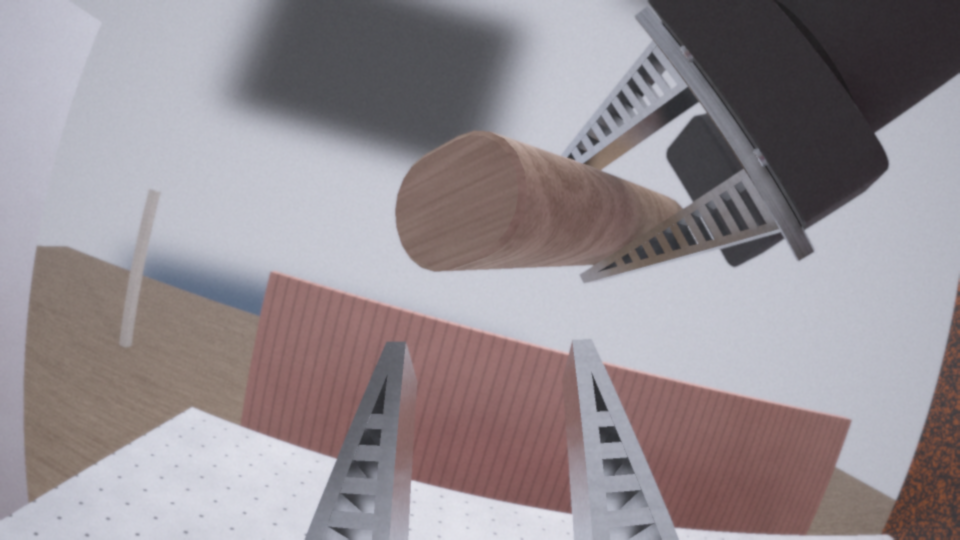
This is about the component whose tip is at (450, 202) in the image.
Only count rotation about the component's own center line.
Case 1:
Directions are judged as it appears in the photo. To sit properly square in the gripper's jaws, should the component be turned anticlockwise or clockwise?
Anticlockwise

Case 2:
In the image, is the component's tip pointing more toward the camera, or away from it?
Toward
